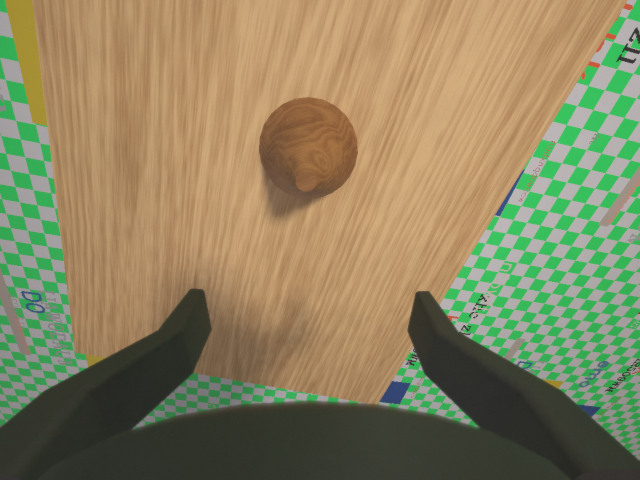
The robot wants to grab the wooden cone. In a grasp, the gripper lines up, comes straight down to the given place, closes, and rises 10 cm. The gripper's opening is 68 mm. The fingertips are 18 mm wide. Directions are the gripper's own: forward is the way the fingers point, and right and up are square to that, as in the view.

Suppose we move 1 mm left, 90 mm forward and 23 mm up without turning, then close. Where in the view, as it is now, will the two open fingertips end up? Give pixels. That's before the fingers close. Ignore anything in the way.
(251, 171) and (370, 174)

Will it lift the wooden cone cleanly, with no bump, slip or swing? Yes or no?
Yes
